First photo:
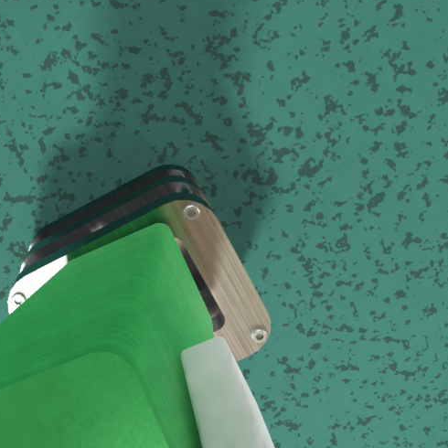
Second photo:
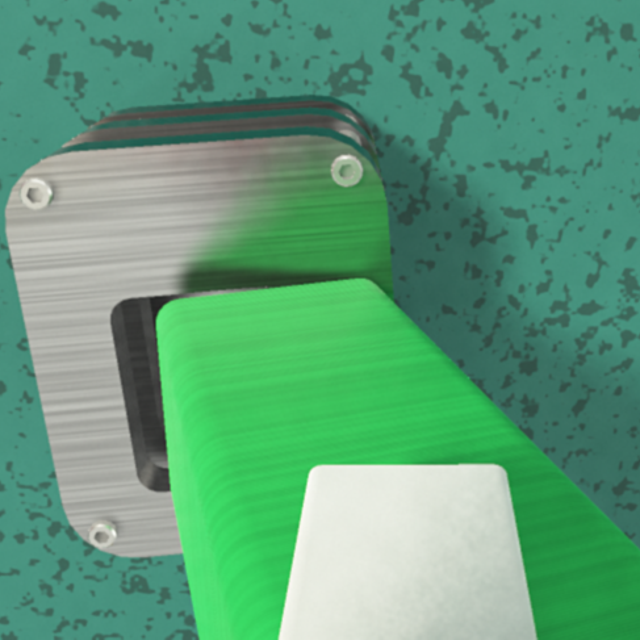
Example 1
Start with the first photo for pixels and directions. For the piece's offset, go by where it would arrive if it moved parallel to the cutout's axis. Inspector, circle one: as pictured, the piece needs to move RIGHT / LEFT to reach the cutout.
Right
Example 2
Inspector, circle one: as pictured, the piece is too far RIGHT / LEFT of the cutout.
Left
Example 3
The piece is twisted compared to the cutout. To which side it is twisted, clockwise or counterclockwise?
Clockwise
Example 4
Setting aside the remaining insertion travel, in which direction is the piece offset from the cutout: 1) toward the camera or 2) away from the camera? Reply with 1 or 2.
1
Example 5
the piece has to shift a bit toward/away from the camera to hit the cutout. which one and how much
away, 6.1 mm
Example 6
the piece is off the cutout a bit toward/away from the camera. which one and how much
toward, 6.1 mm
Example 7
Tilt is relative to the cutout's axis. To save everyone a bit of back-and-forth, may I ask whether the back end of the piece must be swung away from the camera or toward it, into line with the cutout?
Away
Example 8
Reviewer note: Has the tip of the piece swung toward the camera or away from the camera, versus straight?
The tip has swung 14° away from the camera.
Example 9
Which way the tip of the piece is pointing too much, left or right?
It points too much to the right.
